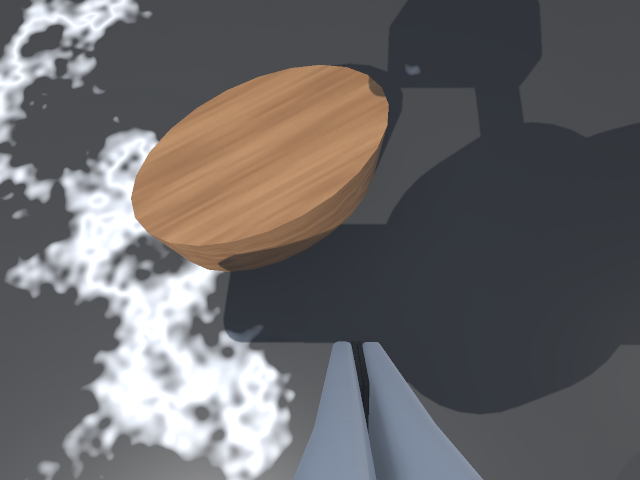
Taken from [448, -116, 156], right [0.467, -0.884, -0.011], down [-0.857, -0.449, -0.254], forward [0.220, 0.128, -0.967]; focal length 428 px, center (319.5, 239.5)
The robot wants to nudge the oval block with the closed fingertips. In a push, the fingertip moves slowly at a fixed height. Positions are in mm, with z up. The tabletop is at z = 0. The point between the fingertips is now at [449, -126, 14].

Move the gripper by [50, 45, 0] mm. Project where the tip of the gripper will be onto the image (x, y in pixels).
[305, 175]

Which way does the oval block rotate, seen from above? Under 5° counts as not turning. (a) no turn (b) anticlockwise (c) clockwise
b
